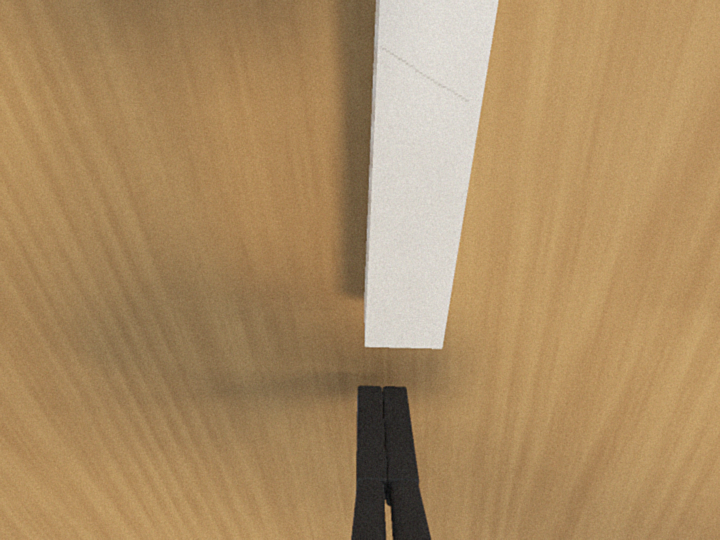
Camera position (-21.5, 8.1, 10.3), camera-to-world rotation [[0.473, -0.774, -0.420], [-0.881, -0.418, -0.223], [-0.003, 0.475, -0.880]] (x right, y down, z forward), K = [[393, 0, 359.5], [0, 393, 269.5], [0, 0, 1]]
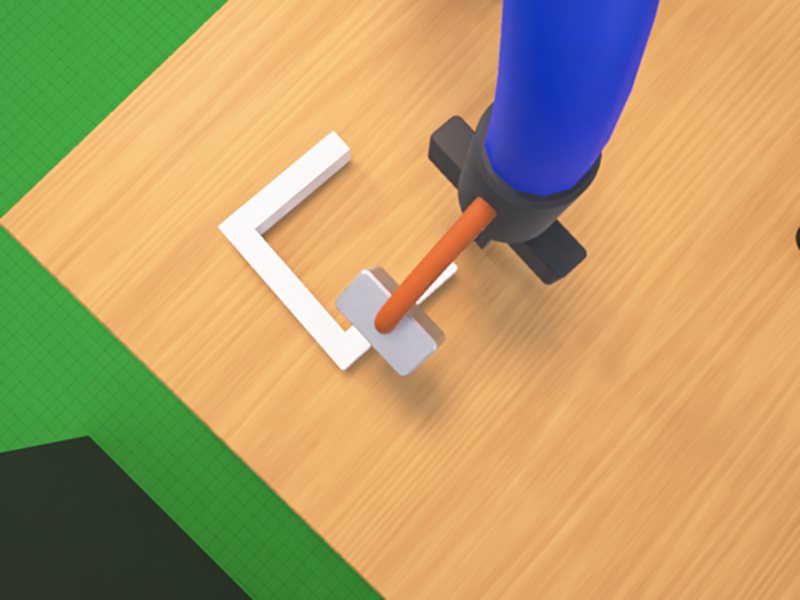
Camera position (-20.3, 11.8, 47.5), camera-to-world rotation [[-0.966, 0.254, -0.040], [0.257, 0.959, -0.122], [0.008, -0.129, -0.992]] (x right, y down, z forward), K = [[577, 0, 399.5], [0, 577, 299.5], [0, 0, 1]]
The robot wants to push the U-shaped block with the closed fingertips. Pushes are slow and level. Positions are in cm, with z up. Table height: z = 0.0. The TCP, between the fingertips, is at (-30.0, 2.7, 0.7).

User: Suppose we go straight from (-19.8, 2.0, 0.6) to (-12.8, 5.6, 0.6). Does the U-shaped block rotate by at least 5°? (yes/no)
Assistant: yes
